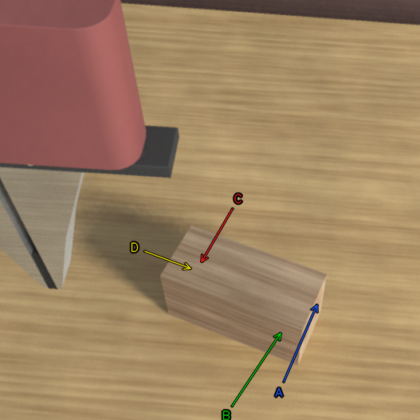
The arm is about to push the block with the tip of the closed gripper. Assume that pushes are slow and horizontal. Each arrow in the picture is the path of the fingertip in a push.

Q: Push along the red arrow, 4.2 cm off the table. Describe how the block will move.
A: It slides, and turns counterclockwise by about 25° (seen from above).
